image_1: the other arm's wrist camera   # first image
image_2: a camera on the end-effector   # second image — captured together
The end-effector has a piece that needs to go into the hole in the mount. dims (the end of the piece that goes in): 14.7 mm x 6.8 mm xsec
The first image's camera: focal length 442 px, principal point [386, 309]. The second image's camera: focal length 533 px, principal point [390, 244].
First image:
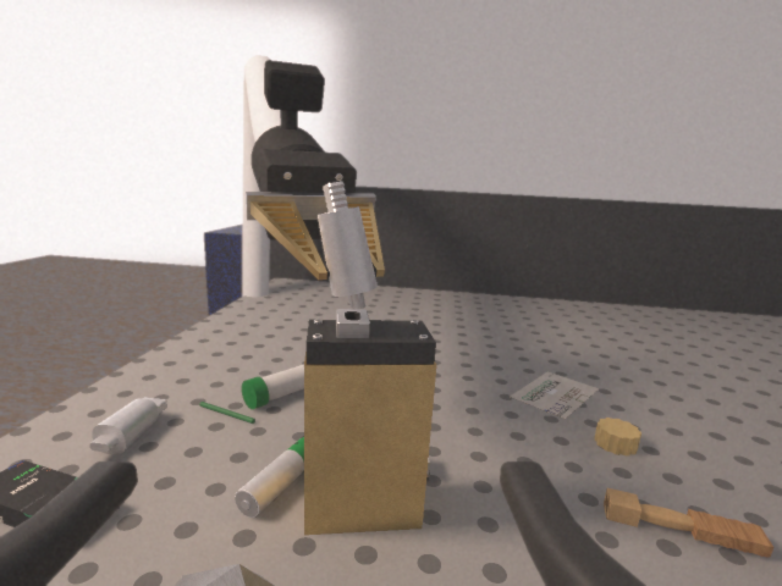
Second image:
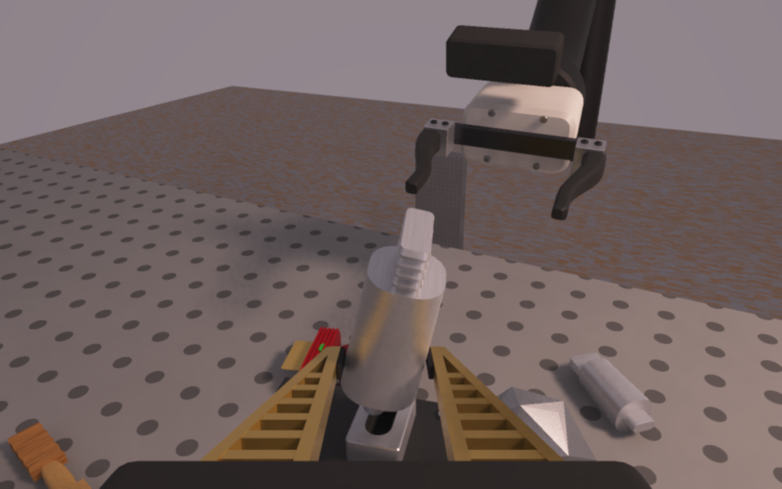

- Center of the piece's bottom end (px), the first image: [357, 306]
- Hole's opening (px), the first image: [352, 315]
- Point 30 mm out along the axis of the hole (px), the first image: [354, 259]
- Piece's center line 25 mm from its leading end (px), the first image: [348, 259]
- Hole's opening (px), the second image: [382, 415]
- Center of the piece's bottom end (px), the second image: [375, 397]
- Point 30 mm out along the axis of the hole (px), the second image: [379, 337]
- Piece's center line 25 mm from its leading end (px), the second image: [390, 339]
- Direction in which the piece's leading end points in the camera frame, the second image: [-0.18, 0.81, 0.55]
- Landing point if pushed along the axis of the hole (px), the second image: [375, 410]
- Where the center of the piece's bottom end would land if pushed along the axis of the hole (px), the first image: [357, 316]
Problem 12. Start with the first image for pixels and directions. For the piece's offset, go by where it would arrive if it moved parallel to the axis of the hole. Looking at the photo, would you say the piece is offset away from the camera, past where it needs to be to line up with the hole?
No
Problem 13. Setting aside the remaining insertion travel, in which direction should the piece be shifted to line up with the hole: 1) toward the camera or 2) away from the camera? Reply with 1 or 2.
2
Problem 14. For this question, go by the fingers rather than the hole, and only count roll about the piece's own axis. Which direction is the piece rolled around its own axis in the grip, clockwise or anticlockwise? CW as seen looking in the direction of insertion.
Clockwise
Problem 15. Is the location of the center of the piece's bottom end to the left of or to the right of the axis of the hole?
Right
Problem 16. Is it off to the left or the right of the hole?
right
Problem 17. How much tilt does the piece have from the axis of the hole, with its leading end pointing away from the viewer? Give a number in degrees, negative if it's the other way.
-3.0
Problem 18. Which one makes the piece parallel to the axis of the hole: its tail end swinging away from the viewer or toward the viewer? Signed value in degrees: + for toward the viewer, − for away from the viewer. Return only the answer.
+3.0
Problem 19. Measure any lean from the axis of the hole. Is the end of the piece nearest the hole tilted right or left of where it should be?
right
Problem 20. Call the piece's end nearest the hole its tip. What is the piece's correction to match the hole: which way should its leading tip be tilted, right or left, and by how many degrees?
Left, 13.3 degrees
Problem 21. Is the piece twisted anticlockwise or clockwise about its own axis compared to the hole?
Anticlockwise
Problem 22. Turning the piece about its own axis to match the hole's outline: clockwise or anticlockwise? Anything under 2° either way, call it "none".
Clockwise
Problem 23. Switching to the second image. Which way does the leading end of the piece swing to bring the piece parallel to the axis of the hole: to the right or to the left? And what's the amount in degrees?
11.3° right
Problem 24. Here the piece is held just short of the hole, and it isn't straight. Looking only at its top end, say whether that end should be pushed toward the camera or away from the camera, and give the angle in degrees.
Away from the camera, 7.6°
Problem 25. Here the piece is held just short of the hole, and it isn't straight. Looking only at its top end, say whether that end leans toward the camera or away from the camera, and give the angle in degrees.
Toward the camera, 7.6°
